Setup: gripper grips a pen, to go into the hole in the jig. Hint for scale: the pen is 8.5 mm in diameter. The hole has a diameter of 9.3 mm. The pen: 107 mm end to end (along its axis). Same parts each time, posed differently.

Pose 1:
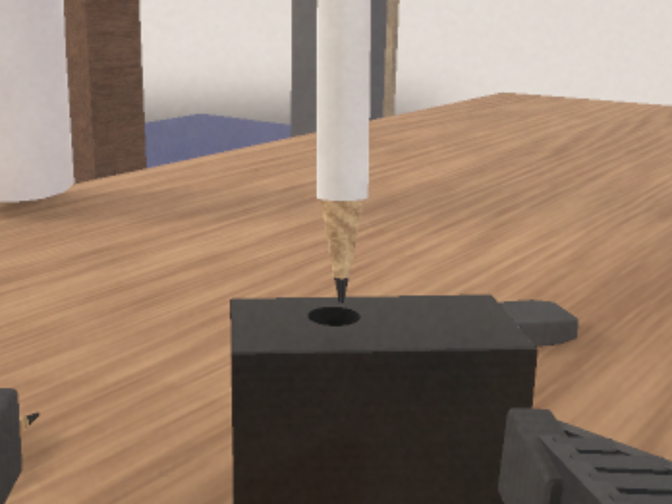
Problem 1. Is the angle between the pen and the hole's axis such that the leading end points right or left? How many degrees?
Right, 1°

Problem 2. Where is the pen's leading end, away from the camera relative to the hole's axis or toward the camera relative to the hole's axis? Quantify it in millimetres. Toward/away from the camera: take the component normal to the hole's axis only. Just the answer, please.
Toward, 3.3 mm

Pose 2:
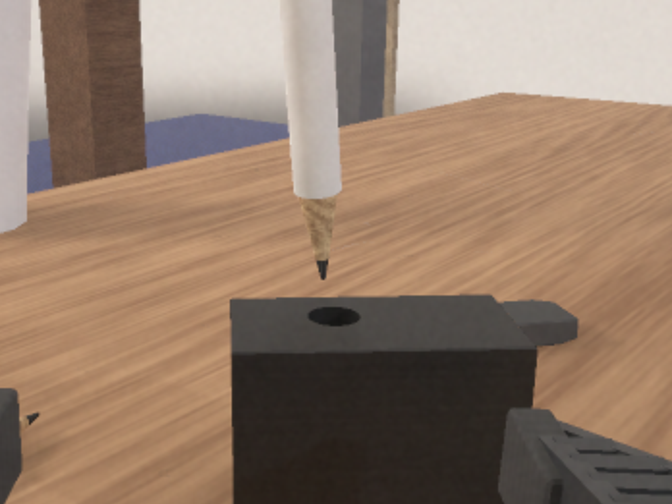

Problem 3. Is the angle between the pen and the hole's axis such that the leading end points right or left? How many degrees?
Right, 4°

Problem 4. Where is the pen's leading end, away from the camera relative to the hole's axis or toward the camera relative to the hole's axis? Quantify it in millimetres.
Away, 11.6 mm
